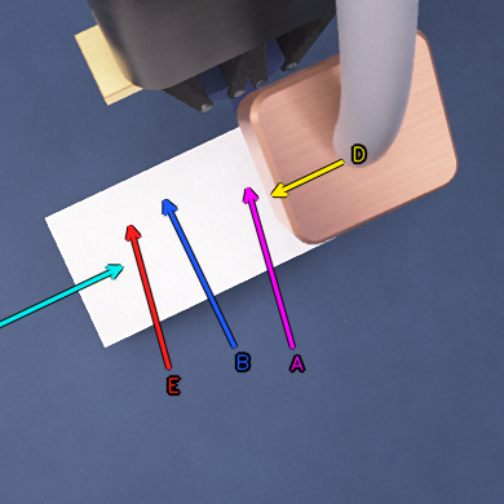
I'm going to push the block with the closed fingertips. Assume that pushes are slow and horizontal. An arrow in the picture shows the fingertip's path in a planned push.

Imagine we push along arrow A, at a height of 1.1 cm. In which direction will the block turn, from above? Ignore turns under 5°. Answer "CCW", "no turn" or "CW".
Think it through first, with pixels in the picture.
The push goes from (292, 346) to (248, 189).
In the picture, it goes mostly up.
The center of mass is at (195, 232).
The push's line passes right of the center of mass.
Pushing up, right of the center of mass, turns it counterclockwise.
Answer: CCW
